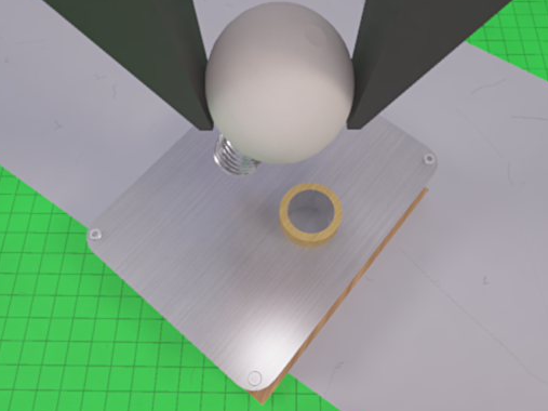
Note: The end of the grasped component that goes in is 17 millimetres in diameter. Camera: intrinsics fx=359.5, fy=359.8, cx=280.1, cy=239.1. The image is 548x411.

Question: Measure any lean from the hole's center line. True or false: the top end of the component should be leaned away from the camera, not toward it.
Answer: True
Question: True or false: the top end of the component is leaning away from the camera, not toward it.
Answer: False
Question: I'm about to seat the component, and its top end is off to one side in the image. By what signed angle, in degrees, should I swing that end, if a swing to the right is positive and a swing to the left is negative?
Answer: -24°
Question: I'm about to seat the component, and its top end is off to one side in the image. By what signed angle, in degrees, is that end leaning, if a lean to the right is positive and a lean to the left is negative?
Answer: 24°
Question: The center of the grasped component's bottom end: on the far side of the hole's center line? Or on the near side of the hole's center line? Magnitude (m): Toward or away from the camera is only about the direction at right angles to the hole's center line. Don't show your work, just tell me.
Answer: far side, 0.016 m
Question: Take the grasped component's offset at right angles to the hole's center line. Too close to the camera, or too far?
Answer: Too far.
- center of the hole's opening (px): [310, 211]
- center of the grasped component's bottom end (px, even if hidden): [235, 156]
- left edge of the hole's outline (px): [287, 212]
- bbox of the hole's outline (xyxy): [287, 189, 334, 233]
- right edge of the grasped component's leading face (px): [256, 159]
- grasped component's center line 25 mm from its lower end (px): [260, 118]
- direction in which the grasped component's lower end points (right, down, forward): [-0.40, 0.24, 0.89]
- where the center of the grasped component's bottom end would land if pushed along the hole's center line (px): [240, 175]
